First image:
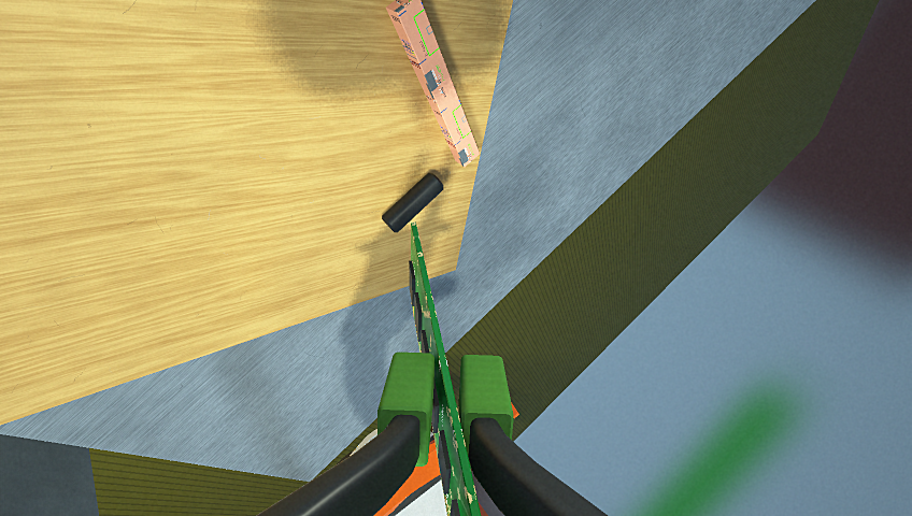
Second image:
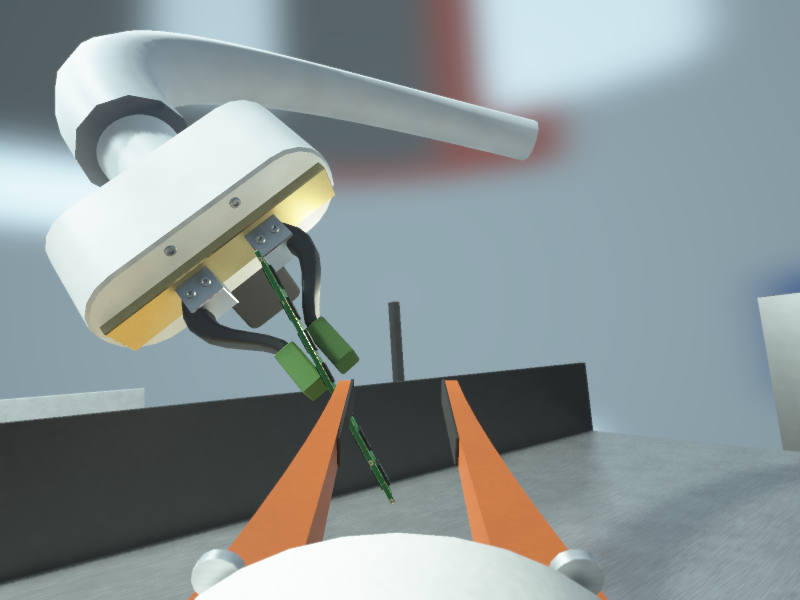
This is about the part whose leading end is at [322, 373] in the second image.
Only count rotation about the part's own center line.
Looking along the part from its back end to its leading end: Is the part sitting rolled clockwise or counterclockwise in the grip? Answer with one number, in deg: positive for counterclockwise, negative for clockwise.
12

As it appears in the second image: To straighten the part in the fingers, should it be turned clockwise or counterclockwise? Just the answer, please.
Counterclockwise

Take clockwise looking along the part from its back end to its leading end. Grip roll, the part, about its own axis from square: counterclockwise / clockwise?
Counterclockwise

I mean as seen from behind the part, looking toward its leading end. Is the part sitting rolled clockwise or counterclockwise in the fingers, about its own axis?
Counterclockwise
